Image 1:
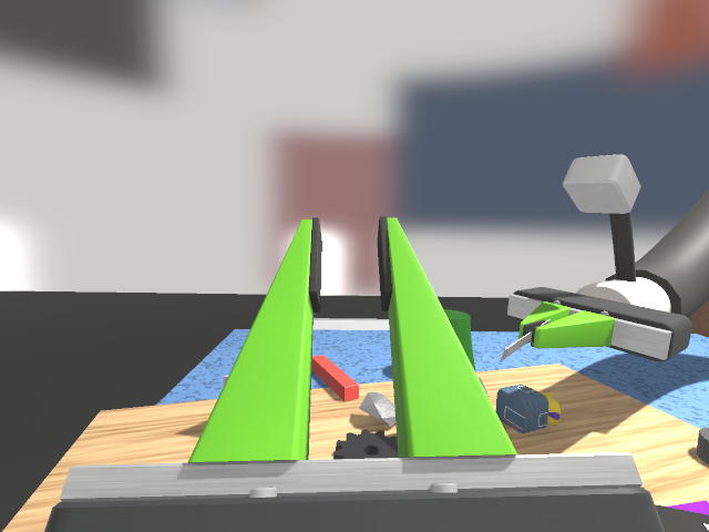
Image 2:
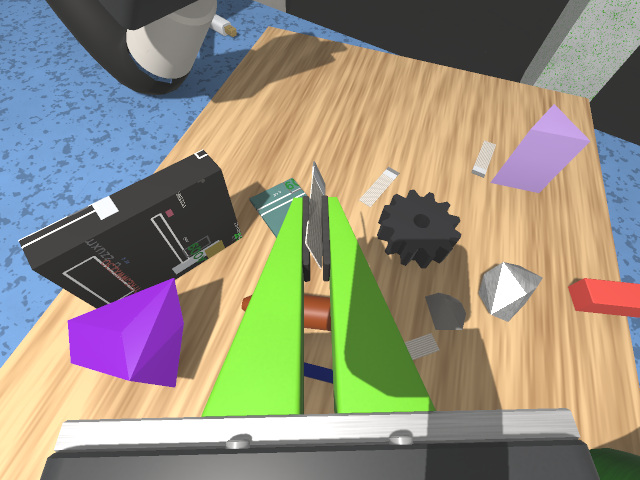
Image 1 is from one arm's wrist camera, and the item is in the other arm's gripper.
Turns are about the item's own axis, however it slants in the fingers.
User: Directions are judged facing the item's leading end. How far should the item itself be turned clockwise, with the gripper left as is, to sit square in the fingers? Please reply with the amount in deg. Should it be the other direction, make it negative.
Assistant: -22

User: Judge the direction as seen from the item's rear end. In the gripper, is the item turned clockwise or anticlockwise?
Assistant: Anticlockwise

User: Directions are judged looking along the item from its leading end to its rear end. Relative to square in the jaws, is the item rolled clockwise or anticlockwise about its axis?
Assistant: Clockwise

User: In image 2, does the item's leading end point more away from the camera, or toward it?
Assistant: Away
